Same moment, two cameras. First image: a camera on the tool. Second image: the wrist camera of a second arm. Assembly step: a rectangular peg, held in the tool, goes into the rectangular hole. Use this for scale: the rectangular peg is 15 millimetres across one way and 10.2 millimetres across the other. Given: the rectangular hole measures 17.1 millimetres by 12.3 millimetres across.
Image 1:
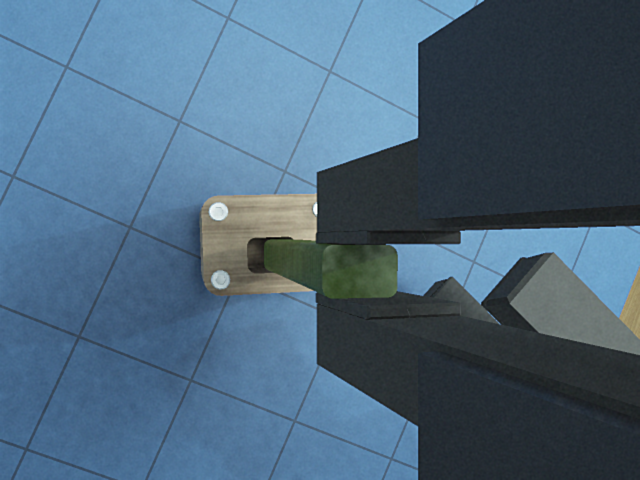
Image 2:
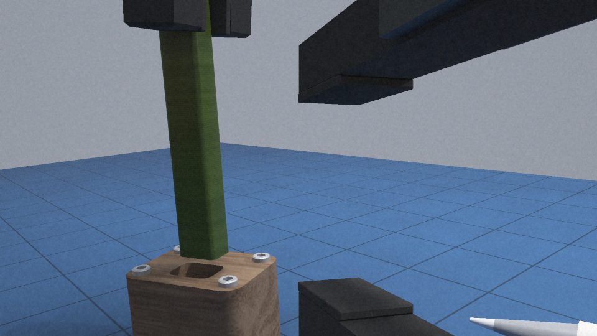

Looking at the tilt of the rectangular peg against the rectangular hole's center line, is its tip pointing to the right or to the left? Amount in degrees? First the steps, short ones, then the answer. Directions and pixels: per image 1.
Tip at [286, 254]
50 mm back along its center line: [317, 261]
If it were straight, that would be at [317, 261]
The difference has a component of 0.0 px to the left
At about 3.83 px/mm, that's 0.0 / 3.83 = 0.0 mm
Its rear end leans asin(0.0 / 50) = 0° that way
Answer: 0°
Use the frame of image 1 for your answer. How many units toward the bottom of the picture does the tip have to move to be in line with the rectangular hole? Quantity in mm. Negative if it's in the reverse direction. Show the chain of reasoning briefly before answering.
Tip at [286, 254], rectangular hole at [272, 254]
Gap along the axis ≈ 6.4 mm
Pushed straight in, it lands at [283, 254]
Its miss has a component of 0.6 px toward the top of the picture
Scale that way ≈ 2.91 px/mm
Offset = 0.6 / 2.91 = 0.2 mm
Answer: 0.2
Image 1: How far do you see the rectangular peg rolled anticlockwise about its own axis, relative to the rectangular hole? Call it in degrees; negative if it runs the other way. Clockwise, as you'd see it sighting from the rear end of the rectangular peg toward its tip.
-2
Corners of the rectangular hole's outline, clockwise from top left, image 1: [246, 237], [295, 236], [297, 271], [247, 274]
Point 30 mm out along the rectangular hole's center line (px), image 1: [285, 258]
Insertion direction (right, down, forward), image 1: [-0.21, -0.01, 0.98]
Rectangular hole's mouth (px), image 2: [196, 270]
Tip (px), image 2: [204, 253]
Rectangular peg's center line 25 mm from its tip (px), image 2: [198, 182]
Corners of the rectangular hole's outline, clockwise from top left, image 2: [165, 274], [187, 261], [226, 266], [207, 279]
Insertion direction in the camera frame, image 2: [0.05, 0.98, 0.17]
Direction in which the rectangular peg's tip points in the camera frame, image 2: [0.05, 0.98, 0.17]
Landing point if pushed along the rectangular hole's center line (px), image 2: [206, 271]
